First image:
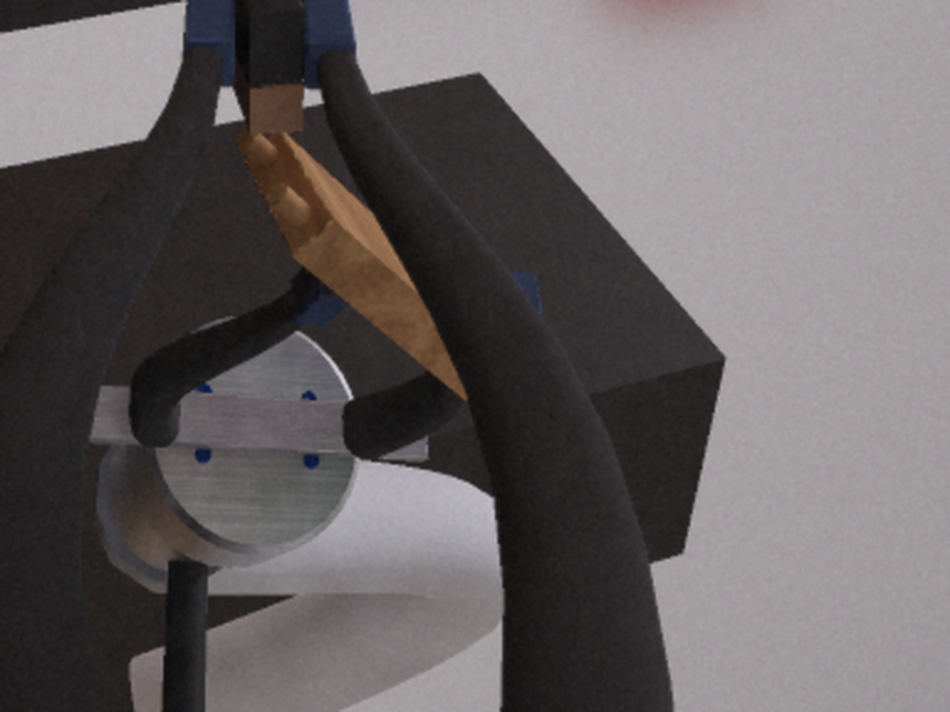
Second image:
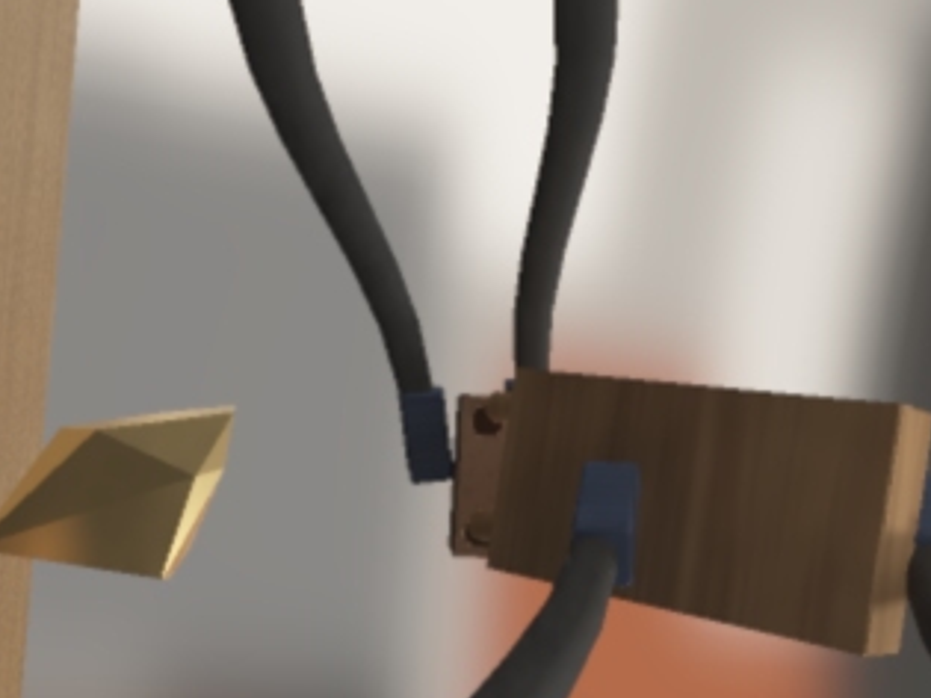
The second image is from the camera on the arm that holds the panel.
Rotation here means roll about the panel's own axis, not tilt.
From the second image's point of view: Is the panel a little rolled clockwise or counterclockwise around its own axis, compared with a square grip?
clockwise
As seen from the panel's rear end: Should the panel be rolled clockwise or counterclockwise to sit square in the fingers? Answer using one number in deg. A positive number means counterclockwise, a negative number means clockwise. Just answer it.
12
